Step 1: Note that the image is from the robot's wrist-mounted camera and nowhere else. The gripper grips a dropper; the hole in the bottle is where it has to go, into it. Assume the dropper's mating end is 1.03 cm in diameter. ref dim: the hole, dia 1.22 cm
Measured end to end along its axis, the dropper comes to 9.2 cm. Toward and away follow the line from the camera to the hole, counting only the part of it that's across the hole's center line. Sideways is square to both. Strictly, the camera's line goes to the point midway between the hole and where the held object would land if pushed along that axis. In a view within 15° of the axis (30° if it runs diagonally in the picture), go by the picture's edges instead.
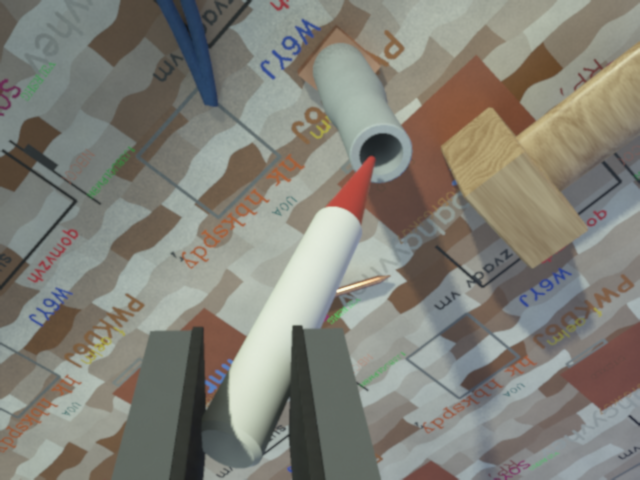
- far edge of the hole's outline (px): [389, 172]
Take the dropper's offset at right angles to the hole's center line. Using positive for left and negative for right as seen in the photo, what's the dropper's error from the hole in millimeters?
+2.9 mm
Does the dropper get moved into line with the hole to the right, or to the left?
right
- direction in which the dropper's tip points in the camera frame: [0.31, -0.59, 0.74]
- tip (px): [371, 159]
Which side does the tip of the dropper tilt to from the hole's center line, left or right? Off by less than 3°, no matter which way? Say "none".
right
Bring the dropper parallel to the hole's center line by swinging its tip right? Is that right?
no
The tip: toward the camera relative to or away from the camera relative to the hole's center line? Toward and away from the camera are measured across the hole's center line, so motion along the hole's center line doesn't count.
toward
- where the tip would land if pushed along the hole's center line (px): [368, 153]
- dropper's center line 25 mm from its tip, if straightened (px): [389, 199]
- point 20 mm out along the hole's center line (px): [395, 183]
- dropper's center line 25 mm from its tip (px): [345, 212]
